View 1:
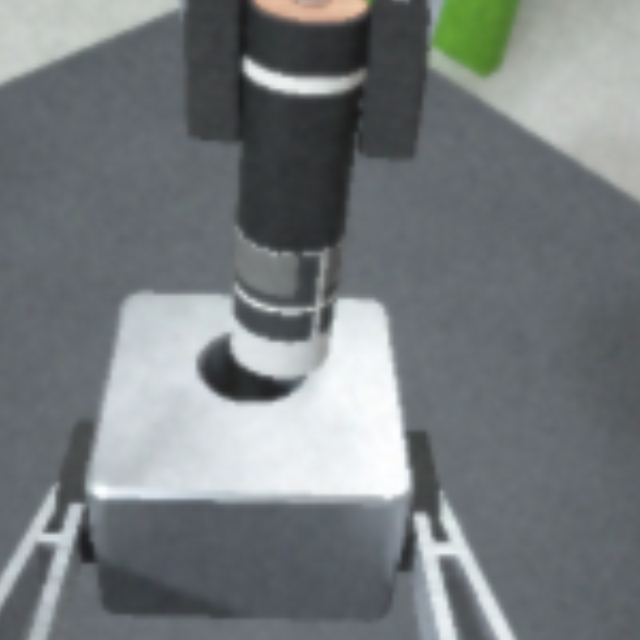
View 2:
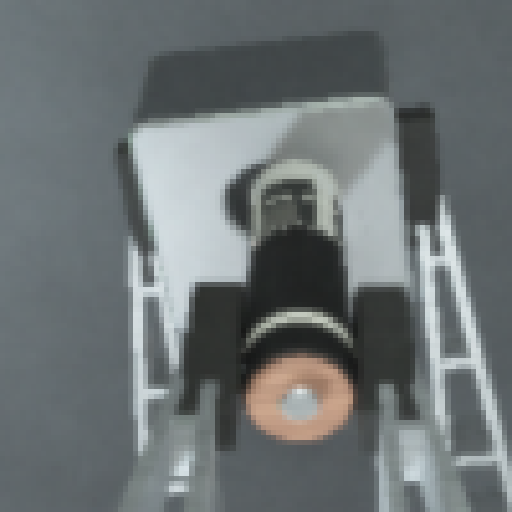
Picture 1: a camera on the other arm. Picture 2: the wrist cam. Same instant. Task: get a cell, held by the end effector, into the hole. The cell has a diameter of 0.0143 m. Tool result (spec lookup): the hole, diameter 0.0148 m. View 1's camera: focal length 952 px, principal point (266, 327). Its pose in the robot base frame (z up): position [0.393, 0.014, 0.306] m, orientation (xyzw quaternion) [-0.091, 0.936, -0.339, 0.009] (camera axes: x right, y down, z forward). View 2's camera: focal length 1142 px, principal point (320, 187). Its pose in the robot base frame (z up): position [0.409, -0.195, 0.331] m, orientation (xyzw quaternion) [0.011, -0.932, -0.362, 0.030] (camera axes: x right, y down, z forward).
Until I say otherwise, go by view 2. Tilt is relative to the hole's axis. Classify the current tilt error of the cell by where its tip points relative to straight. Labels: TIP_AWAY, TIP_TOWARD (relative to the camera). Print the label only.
TIP_AWAY
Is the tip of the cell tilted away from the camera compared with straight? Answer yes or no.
yes
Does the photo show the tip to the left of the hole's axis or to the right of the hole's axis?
right
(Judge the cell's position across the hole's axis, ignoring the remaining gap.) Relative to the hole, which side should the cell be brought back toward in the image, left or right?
Left
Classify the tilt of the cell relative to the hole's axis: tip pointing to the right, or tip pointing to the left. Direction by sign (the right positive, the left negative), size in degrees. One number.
-1.1
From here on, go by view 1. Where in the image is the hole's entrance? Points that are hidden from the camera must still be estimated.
(252, 365)
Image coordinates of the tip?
(280, 347)
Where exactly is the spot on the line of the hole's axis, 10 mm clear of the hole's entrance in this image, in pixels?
(254, 310)
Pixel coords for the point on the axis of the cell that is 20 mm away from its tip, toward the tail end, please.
(290, 228)
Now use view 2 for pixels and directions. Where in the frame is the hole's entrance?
(272, 204)
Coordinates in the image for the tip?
(295, 198)
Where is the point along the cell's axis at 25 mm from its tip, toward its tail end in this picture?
(297, 285)
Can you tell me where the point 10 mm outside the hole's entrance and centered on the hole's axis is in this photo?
(271, 239)
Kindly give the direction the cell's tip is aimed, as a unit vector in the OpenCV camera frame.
[-0.03, -0.48, 0.88]
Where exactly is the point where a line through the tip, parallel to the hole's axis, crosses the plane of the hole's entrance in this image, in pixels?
(295, 192)
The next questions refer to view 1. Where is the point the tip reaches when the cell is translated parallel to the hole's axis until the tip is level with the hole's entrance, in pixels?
(279, 357)
